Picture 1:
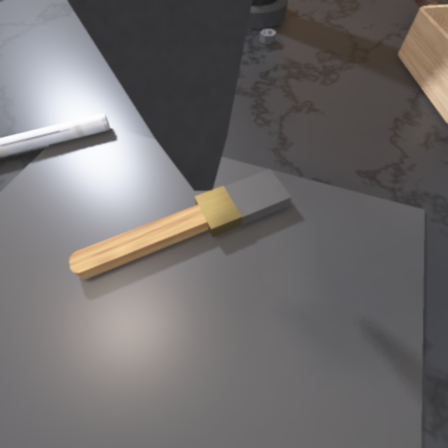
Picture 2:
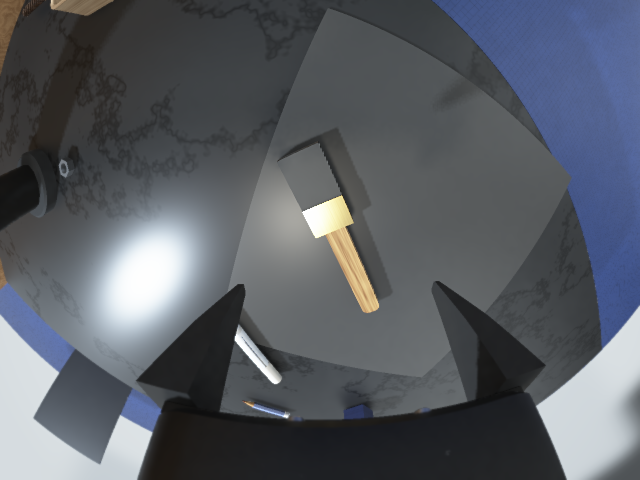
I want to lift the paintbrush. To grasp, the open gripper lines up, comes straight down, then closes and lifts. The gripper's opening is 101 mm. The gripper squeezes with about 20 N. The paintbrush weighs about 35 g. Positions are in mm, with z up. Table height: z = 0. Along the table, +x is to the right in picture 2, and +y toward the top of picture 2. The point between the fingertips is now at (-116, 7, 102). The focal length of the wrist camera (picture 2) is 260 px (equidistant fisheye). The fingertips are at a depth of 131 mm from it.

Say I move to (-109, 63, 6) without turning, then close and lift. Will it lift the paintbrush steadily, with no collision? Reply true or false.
false

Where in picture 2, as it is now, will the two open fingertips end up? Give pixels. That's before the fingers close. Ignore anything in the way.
(277, 150) and (406, 151)

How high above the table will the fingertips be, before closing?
6 mm
